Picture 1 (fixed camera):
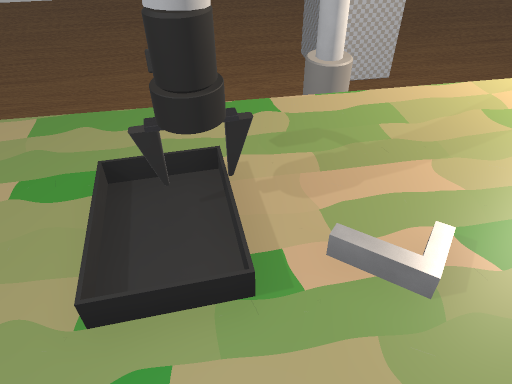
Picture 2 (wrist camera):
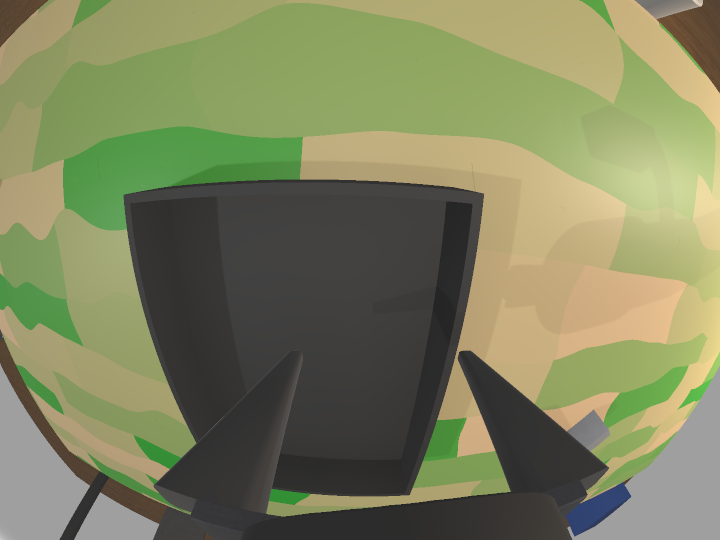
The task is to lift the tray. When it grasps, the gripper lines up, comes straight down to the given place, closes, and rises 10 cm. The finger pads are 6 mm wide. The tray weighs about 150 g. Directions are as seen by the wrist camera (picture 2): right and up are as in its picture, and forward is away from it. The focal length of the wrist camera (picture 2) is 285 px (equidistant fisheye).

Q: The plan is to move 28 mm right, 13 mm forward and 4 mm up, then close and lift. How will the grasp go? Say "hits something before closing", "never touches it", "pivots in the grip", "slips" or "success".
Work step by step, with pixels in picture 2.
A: Open fingertips: (373, 339) and (503, 335)
Their height above the table: 23 mm
Way in: clear.
The fingers overlap it by 11 mm from their tips.
Width at the pads: 3 mm
Once gripped, the pads press on it head-on.
Weight: about 150 g
Center of mass: (300, 373), 76 mm horizontally from the middle of where it's gripped
The pads can hold that.
Answer: success
